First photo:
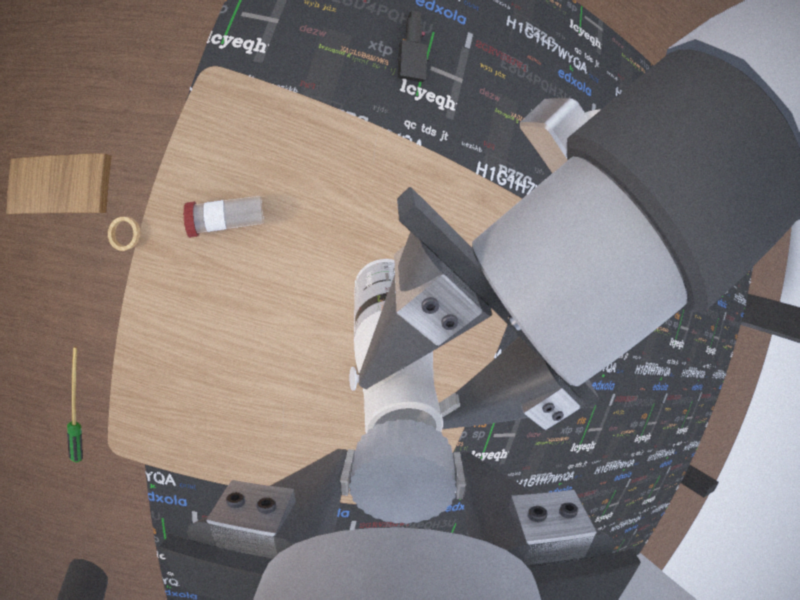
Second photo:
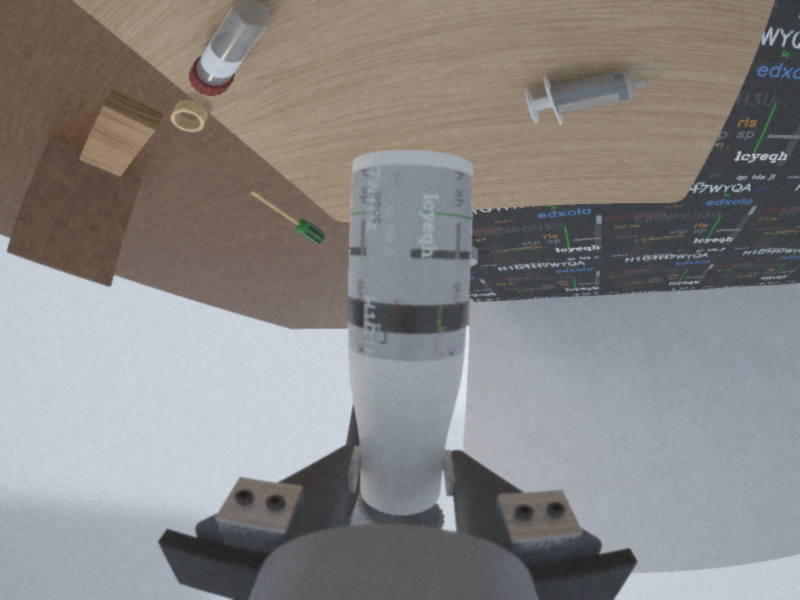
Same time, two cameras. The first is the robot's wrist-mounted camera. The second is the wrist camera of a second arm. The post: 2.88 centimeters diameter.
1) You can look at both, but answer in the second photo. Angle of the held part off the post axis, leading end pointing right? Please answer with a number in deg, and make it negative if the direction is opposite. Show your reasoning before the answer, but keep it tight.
Leading end at (401, 508)
10 mm back along its center line: (395, 527)
If it were straight, that would be at (400, 527)
The difference has a component of 5.5 px left
At about 2.55 px/mm, that's 5.5 / 2.55 = 2.2 mm
Its back end leans asin(2.2 / 10) = 13° that way, so its leading end points right
Answer: 13
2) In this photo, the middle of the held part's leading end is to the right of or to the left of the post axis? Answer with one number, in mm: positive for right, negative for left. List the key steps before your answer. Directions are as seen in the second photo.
Leading end at (401, 508), post at (400, 491)
Gap along the axis ≈ 10.7 mm
Pushed straight on, it lands at (402, 487)
Its miss has a component of 2.0 px right
Scale that way ≈ 2.74 px/mm
Offset = 2.0 / 2.74 = 0.7 mm
Answer: 0.7
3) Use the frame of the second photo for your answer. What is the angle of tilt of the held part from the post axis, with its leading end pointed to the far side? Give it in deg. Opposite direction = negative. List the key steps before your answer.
Leading end at (401, 508)
10 mm back along its center line: (395, 527)
If it were straight, that would be at (400, 527)
The difference has a component of 0.6 px to the near side
At about 1.6 px/mm, that's 0.6 / 1.6 = 0.4 mm
Its back end leans asin(0.4 / 10) = 2° that way, so its leading end points to the far side
Answer: 2
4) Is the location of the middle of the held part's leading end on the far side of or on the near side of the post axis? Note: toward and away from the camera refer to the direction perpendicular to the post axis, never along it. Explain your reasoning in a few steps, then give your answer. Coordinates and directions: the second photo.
The second photo: leading end at (401, 508), post at (400, 491)
The first photo: leading end at (403, 457), post at (404, 429)
Let g be the gap along the axis, d the offset away from the second photo's camera, and s the offset to the right in the second photo
s ≈ 0.7 mm
In the second photo it looks 6.9 mm out along the axis: 0.8 g - 0.59 d = 6.9
In the first photo it looks 9.7 mm out along the axis: 0.77 g + 0.41 d + 0.5 s = 9.7
Solving: g = 10.7 mm, d = 2.8 mm
Answer: far side
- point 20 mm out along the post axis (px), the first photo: (411, 474)
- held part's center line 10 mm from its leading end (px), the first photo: (403, 477)
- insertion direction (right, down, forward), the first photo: [-0.10, -0.50, 0.86]
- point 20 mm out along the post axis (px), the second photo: (398, 530)
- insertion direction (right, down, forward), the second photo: [0.03, -0.99, -0.14]
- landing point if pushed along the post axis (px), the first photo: (400, 434)
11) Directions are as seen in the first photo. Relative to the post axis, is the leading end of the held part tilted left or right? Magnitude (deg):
6 degrees right
